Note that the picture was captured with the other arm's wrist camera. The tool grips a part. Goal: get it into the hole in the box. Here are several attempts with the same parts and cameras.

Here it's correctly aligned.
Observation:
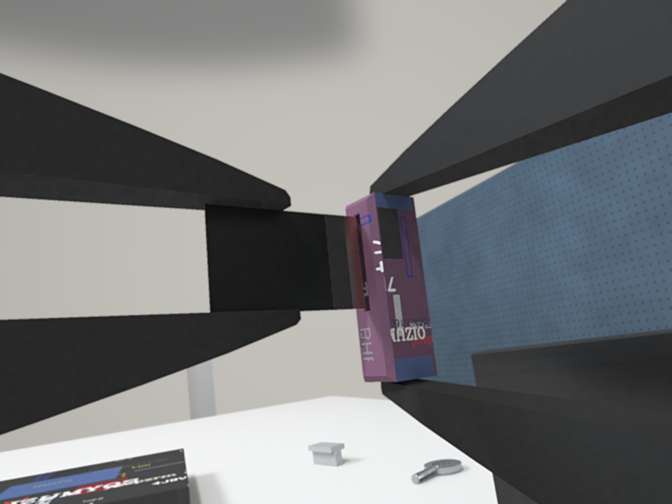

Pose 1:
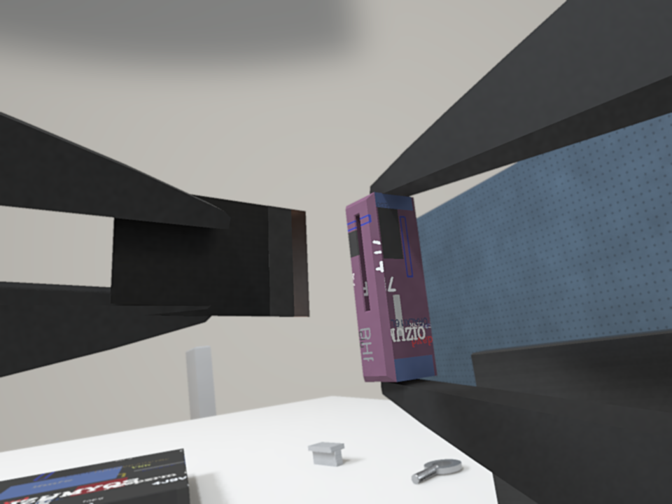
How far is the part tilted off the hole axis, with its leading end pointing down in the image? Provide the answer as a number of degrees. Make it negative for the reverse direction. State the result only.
3

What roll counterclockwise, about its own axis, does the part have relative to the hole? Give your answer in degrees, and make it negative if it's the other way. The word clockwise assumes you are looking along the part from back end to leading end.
-1

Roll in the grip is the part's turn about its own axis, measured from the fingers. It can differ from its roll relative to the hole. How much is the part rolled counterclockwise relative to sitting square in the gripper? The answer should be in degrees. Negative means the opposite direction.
27

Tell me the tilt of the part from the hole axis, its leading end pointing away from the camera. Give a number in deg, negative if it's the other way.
0

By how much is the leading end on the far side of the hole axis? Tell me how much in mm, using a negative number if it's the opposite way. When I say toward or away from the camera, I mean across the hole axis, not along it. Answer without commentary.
-7.0

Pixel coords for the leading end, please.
x=307, y=263

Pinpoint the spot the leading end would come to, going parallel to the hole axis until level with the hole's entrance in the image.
x=378, y=264

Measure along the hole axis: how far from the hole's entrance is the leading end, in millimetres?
21.6 mm

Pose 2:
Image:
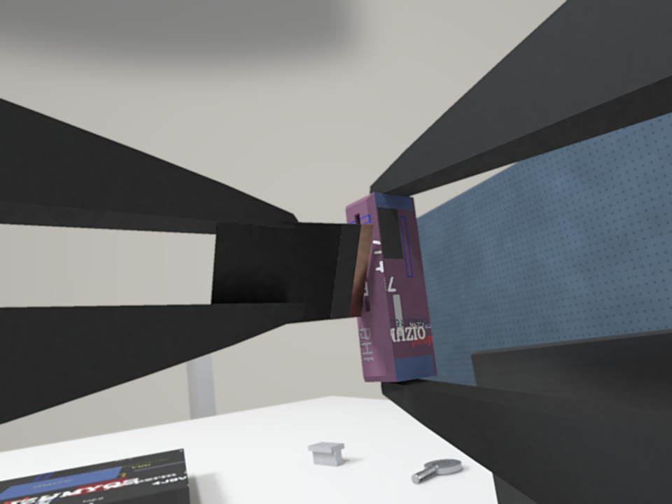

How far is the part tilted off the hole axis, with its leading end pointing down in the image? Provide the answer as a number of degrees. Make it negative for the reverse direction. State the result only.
-2

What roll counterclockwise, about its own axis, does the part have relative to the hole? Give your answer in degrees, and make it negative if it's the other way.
-25

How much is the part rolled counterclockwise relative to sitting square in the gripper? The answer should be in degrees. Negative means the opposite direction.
-25

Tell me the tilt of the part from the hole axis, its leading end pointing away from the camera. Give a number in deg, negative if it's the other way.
0

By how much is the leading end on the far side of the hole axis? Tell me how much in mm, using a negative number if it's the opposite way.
-2.8

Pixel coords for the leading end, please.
x=366, y=271

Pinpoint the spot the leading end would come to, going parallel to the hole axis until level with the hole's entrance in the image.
x=368, y=271

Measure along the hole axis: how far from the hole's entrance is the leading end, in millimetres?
0.6 mm

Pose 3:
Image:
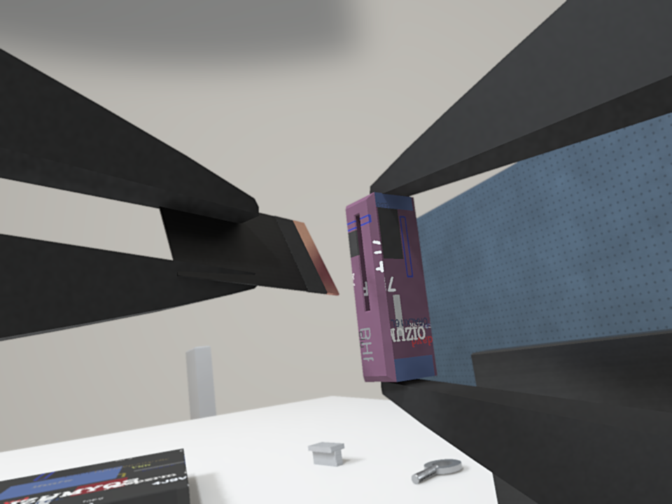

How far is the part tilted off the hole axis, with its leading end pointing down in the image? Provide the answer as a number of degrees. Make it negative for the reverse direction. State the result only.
7

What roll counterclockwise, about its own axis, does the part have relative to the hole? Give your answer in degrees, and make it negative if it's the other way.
31

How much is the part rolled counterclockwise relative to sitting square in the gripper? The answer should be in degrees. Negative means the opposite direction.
31

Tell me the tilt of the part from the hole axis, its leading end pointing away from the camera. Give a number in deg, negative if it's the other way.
8

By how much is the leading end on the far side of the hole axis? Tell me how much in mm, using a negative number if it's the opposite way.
2.2

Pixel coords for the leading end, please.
x=320, y=257

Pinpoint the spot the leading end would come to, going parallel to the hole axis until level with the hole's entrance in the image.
x=356, y=258

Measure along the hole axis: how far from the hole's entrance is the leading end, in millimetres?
11.9 mm
